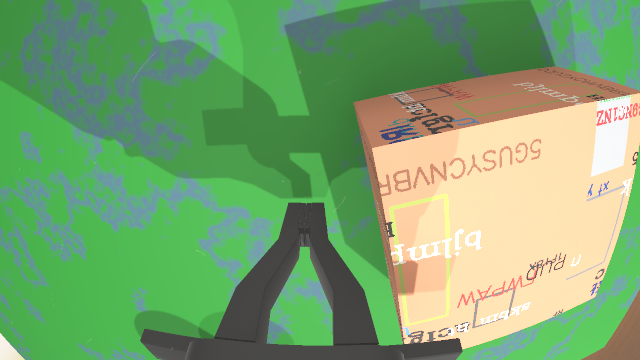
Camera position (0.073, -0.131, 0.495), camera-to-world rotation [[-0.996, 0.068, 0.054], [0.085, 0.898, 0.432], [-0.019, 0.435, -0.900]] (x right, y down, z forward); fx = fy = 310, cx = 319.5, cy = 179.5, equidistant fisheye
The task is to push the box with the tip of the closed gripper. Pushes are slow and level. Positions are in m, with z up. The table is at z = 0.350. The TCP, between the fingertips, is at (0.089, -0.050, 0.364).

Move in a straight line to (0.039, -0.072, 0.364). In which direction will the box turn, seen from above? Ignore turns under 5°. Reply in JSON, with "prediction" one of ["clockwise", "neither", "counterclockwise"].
{"prediction": "clockwise"}

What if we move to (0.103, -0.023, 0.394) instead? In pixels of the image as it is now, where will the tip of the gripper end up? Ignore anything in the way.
(280, 296)

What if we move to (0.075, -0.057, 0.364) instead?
(332, 200)

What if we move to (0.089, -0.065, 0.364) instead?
(303, 187)

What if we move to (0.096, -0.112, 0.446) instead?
(207, 165)
